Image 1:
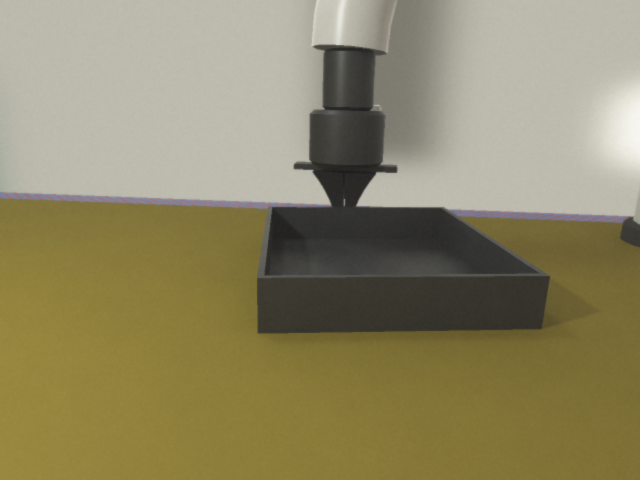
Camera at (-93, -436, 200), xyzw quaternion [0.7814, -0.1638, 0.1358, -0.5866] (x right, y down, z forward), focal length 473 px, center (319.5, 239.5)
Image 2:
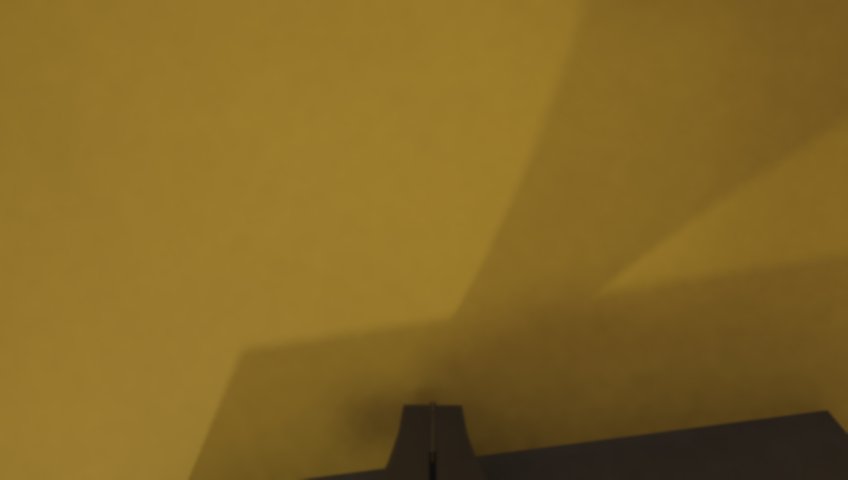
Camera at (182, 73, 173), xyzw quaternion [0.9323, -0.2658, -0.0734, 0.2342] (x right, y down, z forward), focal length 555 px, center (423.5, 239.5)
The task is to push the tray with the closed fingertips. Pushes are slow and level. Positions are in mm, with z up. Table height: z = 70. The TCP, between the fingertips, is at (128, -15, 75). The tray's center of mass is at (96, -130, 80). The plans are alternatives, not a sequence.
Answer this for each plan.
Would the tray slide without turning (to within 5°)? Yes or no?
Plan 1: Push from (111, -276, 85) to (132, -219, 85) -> No
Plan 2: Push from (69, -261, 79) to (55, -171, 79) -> No
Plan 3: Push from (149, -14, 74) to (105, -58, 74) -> No
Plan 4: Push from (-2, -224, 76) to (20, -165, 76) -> No
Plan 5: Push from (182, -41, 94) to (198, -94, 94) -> No
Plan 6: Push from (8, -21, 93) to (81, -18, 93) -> No
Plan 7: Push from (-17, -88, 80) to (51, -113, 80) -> Yes
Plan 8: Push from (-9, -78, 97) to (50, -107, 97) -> Yes
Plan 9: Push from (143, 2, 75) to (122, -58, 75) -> Yes
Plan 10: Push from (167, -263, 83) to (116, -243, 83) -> No
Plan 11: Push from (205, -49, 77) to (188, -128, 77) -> No
